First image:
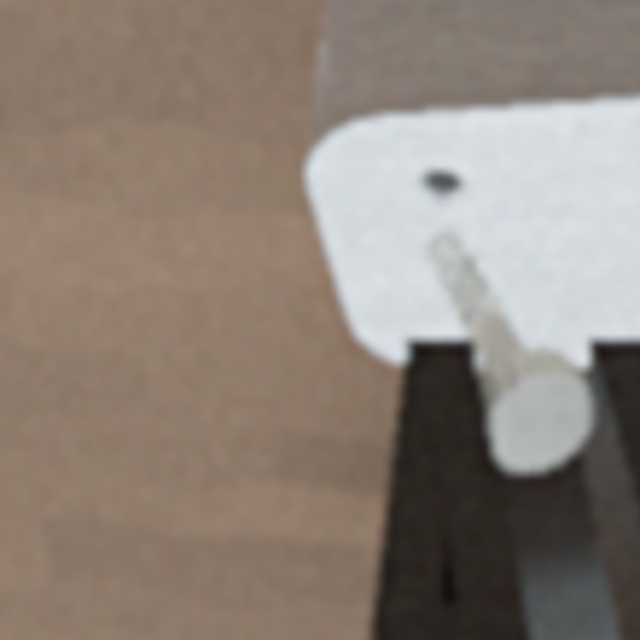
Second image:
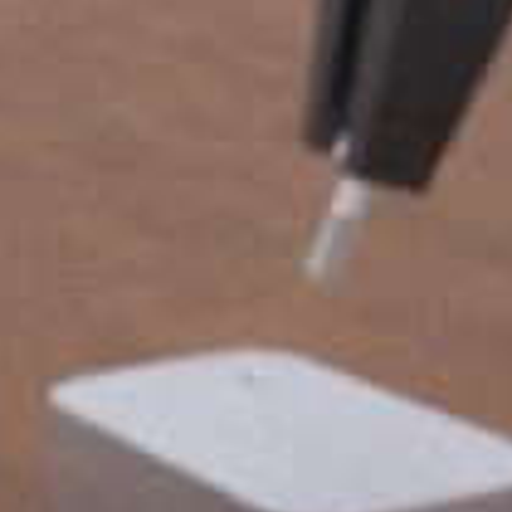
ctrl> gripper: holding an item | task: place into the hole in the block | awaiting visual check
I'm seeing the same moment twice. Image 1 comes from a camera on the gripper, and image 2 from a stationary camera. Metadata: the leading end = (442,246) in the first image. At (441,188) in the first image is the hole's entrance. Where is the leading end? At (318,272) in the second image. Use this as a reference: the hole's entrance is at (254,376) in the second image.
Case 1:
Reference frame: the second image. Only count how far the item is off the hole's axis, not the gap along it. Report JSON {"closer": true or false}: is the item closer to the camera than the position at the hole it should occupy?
{"closer": false}

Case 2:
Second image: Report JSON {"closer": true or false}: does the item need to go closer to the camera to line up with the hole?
{"closer": true}

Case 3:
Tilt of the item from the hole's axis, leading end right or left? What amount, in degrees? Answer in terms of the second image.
22 deg left

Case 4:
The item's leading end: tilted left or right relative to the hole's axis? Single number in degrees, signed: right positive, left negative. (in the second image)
-22

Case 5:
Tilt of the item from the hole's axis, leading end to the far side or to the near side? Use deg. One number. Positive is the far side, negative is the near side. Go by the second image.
15

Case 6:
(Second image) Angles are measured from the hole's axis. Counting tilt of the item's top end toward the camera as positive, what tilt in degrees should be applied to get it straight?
-15°
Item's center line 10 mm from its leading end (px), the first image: (497,344)
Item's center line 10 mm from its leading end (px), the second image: (352,197)
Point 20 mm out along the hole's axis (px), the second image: (250,200)
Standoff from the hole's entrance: 11 mm
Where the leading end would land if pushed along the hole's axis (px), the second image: (320,369)
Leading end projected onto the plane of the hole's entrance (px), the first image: (445,119)

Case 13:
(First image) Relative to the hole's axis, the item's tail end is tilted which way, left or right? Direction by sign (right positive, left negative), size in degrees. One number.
21

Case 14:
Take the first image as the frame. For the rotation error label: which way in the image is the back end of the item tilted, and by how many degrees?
Right, 21°
